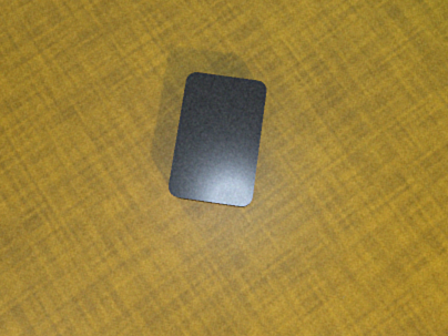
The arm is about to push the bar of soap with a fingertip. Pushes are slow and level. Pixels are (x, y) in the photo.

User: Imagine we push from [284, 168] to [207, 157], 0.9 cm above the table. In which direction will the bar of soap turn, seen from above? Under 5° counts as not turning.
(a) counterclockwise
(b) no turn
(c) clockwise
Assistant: c
